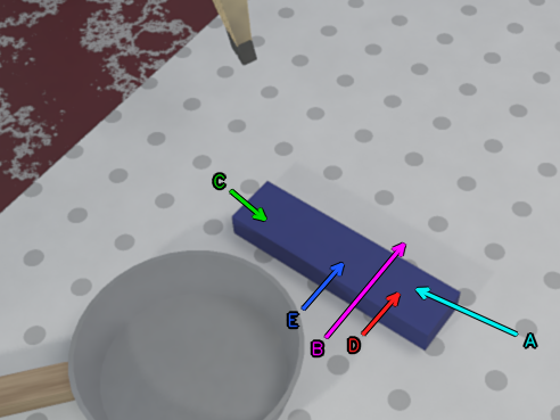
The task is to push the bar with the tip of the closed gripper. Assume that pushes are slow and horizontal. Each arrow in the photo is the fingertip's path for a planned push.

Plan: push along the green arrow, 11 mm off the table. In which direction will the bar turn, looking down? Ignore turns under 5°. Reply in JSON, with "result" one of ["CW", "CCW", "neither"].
{"result": "neither"}
